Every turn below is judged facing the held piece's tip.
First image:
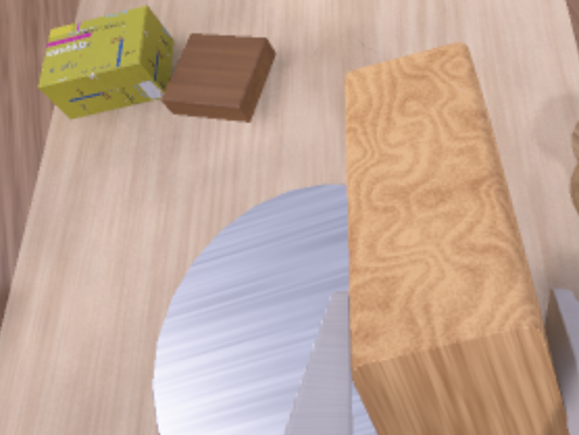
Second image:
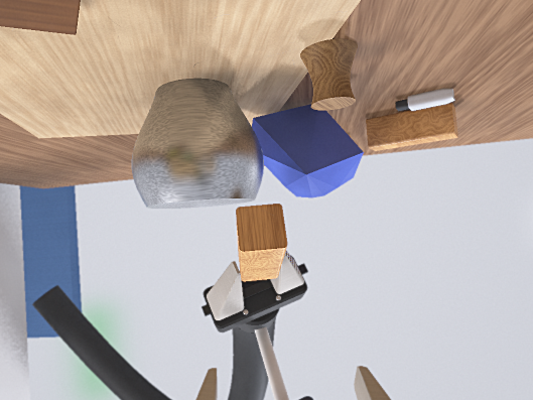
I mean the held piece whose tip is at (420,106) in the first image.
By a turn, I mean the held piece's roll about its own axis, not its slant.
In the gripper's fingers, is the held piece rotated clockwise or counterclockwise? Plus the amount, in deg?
18 degrees clockwise

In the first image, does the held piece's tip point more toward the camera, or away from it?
away

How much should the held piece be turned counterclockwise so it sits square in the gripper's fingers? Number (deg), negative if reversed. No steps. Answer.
18
